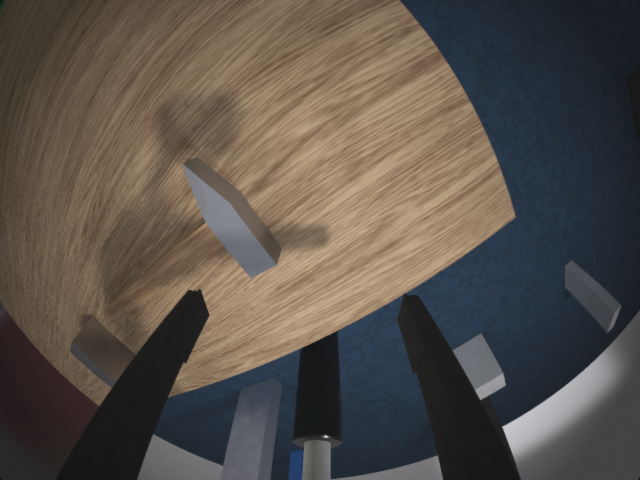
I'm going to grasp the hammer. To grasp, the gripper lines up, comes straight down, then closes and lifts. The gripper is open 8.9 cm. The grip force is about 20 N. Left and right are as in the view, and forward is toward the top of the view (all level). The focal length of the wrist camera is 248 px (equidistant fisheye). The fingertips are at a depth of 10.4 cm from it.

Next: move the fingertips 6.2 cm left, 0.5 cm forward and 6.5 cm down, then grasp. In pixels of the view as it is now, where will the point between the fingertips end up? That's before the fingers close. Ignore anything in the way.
[218, 233]

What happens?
It's held firmly, and lifts cleanly.
